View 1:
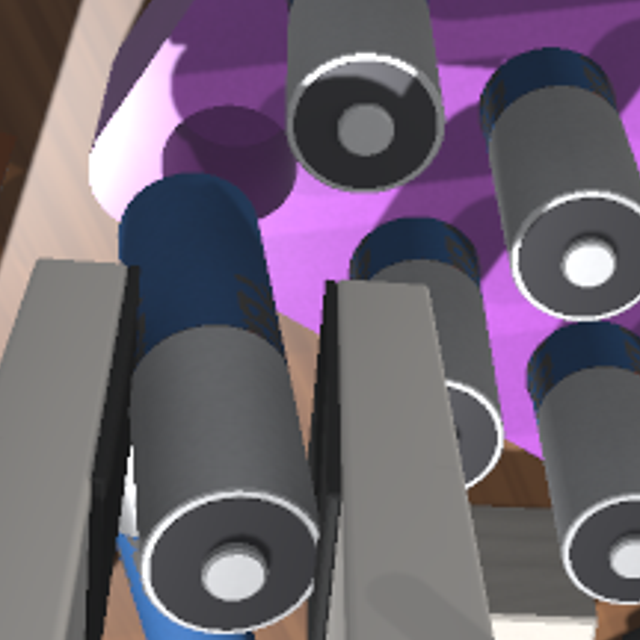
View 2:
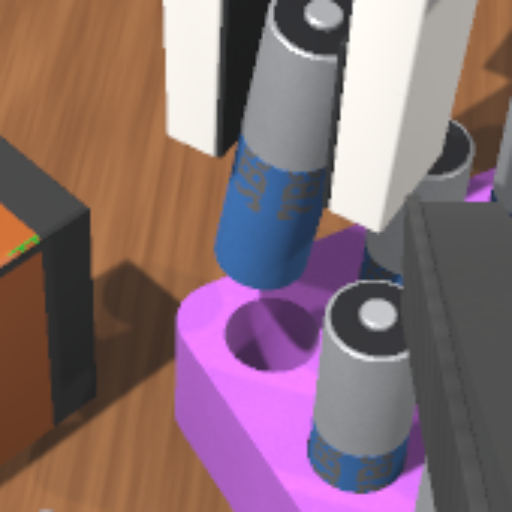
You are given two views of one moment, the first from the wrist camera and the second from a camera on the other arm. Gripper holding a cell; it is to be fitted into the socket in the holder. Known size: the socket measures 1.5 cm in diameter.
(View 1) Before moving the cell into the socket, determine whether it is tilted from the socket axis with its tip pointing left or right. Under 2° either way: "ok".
Left
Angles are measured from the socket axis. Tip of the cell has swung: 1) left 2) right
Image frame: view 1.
1
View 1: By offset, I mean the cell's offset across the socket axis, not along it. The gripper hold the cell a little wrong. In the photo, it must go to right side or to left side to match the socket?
Right side
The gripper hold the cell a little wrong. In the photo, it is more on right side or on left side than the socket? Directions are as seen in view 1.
Left side
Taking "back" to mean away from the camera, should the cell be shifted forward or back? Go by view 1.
back
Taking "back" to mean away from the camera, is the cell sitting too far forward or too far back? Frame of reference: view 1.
too far forward
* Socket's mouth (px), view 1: [229, 166]
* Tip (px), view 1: [188, 232]
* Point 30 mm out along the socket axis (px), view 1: [216, 315]
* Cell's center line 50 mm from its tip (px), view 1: [233, 566]
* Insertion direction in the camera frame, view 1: [0.00, -0.43, 0.90]
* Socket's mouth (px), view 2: [272, 334]
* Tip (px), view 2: [260, 253]
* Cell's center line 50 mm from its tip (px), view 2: [323, 18]
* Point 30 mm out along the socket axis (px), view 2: [283, 203]
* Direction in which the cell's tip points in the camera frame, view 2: [-0.16, 0.64, 0.76]
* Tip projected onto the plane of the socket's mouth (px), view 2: [255, 321]
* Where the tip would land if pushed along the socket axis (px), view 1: [197, 157]
